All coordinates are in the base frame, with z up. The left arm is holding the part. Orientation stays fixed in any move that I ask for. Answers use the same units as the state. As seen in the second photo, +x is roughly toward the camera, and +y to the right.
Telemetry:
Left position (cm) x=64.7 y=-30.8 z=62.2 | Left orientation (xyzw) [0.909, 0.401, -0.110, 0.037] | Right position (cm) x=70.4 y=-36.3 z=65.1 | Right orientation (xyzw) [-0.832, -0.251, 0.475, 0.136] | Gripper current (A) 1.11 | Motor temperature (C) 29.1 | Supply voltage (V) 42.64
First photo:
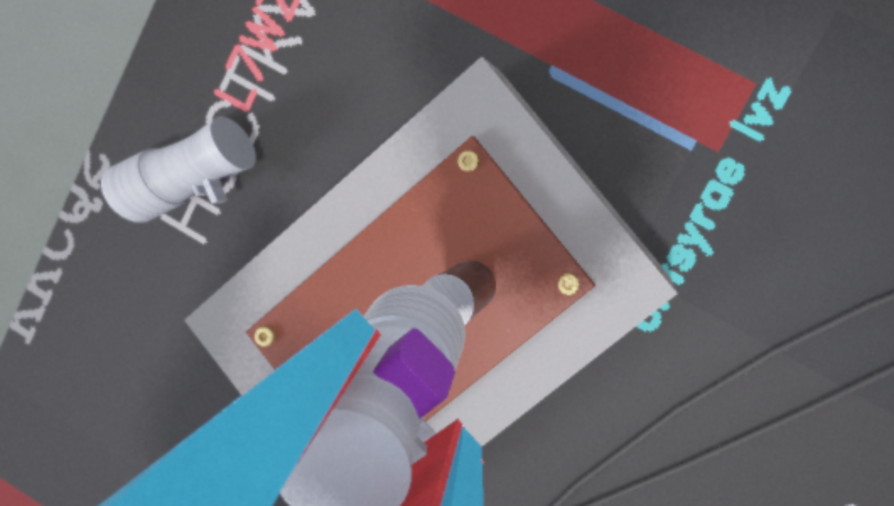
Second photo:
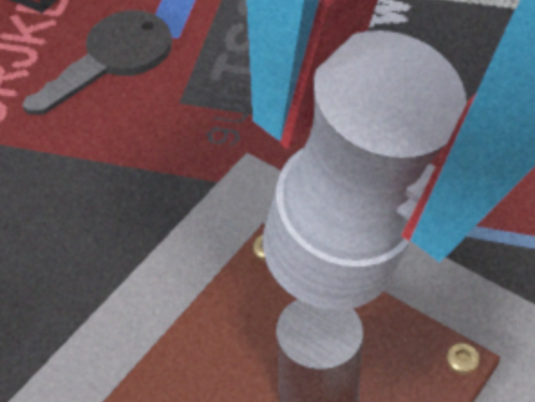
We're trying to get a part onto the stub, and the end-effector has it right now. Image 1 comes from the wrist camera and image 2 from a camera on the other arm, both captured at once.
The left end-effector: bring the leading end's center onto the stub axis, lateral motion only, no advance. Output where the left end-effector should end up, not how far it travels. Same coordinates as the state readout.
x=64.7 y=-31.0 z=62.2

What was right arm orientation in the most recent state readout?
[-0.832, -0.251, 0.475, 0.136]
